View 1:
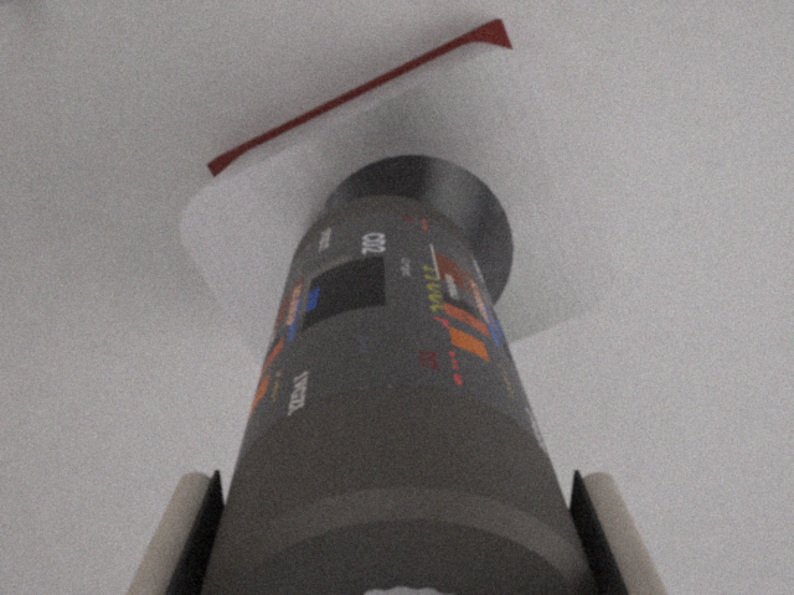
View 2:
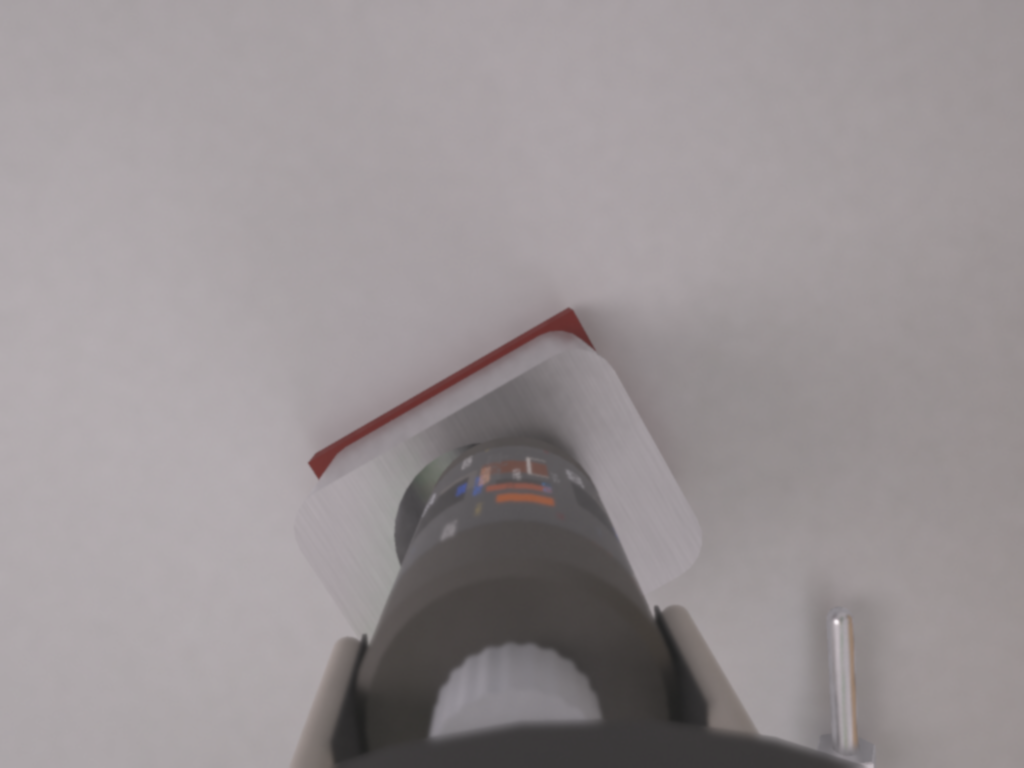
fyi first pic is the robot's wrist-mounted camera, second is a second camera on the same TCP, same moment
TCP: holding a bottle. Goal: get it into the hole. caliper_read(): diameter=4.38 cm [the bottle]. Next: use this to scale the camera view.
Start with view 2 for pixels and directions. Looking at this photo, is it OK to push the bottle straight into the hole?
Not yet. Tilt the bottle's rear end 2° to the right and 3° further from the camera, pivoting on its leading end. Shift the bottle 6.6 mm to the left and 4.6 mm further from the camera. Then guide it straight in.
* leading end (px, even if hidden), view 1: [384, 282]
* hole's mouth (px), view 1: [411, 256]
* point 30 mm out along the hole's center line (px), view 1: [415, 308]
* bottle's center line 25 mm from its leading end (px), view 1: [386, 336]
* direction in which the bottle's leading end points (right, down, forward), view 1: [-0.04, -0.45, 0.89]
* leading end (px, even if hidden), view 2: [514, 522]
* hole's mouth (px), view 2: [489, 534]
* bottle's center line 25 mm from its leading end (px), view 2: [515, 555]
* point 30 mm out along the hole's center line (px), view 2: [491, 582]
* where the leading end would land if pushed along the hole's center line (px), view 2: [513, 515]
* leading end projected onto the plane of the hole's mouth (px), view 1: [384, 274]
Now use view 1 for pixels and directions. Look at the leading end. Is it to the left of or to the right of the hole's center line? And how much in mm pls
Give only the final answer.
6.6 mm left
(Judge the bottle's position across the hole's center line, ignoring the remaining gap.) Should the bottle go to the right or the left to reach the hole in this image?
The right
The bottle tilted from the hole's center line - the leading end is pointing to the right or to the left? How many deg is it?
2° left
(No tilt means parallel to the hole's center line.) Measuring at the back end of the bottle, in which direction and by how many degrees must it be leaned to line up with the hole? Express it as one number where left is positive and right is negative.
+2°
